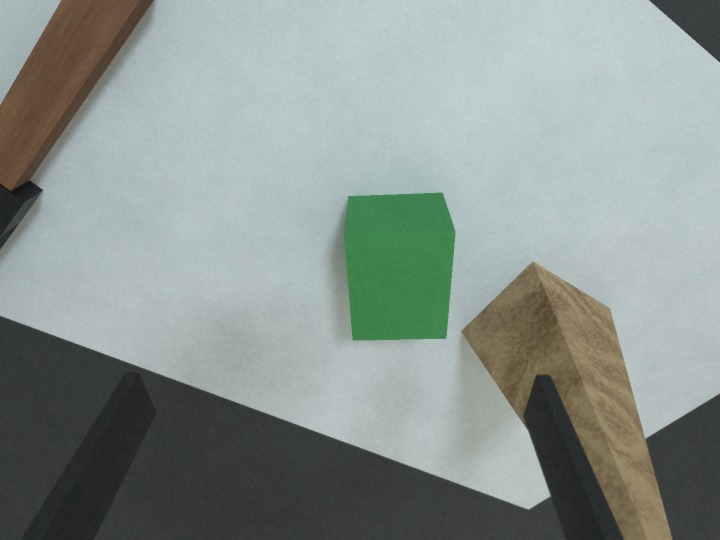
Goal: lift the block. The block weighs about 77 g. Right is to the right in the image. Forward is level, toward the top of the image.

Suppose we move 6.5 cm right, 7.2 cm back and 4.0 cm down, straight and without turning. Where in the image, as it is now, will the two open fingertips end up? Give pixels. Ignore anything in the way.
[374, 428] and [611, 430]

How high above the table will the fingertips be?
6.0 cm

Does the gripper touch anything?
Yes.
